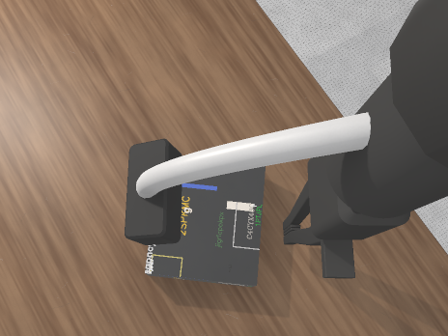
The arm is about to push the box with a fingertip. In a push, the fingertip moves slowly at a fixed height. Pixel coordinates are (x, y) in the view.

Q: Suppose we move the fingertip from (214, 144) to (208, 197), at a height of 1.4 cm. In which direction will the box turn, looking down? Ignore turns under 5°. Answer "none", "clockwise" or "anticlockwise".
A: none
